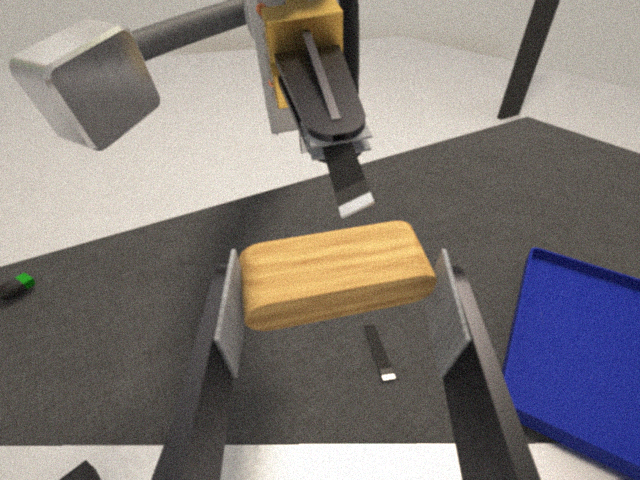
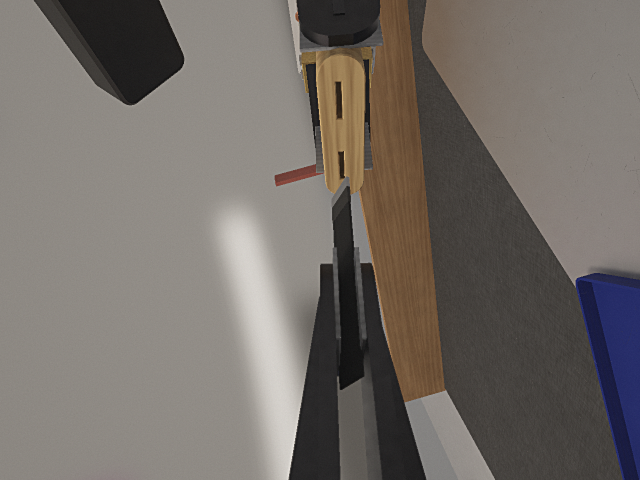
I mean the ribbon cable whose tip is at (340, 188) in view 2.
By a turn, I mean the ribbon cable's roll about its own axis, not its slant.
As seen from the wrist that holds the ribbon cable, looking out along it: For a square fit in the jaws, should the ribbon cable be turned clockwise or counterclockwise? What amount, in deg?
Counterclockwise, 24 degrees

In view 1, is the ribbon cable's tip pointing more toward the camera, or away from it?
Toward

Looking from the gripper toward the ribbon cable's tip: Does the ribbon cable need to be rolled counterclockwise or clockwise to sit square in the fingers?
Counterclockwise

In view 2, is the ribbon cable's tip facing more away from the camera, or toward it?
Away

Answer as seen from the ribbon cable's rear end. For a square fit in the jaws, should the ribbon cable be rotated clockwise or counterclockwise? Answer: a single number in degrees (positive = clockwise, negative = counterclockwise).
-24
